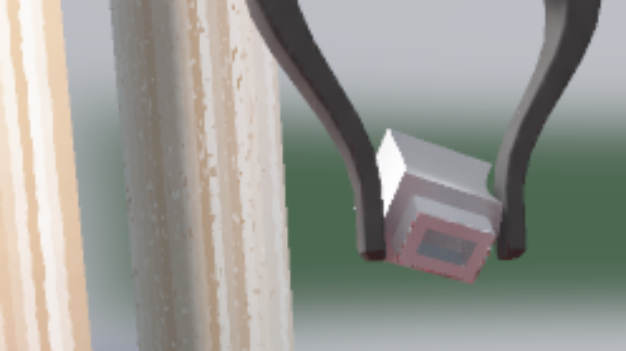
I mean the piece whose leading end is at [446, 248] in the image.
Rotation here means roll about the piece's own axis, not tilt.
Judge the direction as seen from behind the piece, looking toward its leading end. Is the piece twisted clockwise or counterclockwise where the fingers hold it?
Counterclockwise
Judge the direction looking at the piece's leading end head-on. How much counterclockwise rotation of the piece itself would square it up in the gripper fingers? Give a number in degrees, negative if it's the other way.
18.5
